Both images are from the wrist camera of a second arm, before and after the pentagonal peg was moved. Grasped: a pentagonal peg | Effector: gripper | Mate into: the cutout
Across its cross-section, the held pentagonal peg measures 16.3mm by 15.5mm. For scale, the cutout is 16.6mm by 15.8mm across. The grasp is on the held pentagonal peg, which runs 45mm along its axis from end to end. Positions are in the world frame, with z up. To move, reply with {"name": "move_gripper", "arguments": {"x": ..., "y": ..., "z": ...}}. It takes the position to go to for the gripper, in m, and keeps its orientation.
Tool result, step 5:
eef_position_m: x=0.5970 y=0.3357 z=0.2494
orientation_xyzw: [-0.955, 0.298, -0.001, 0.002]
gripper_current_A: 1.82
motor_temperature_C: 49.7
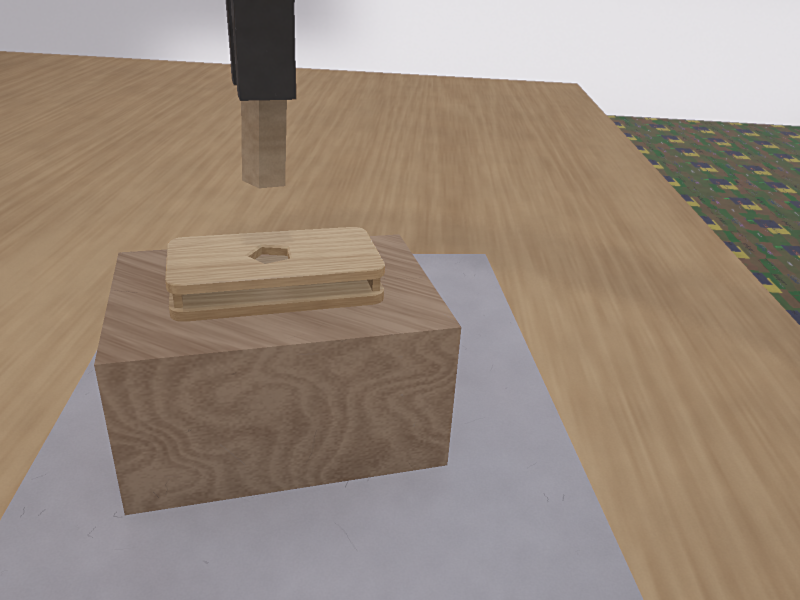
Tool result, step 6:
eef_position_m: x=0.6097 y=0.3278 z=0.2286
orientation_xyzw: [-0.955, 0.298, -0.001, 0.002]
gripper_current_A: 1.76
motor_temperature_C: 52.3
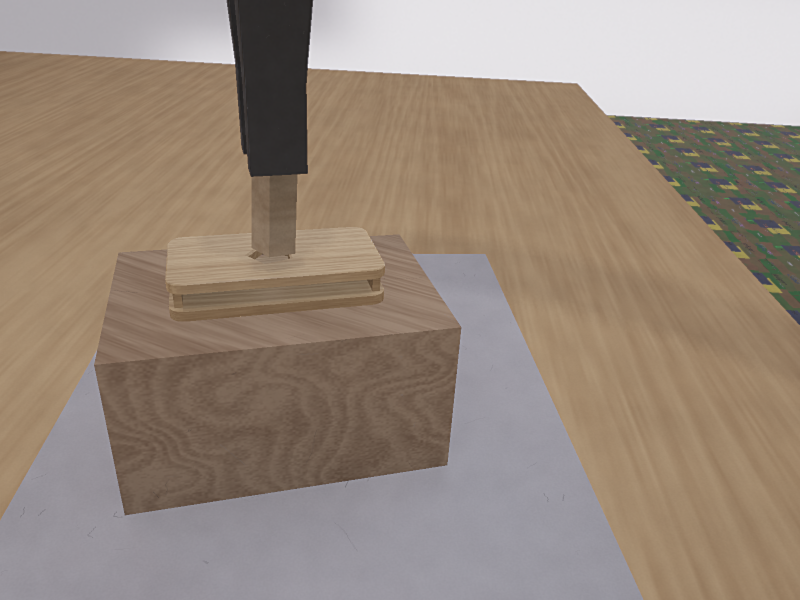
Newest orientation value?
[-0.955, 0.298, -0.001, 0.002]
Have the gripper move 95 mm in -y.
{"name": "move_gripper", "arguments": {"x": 0.6097, "y": 0.2328, "z": 0.2286}}
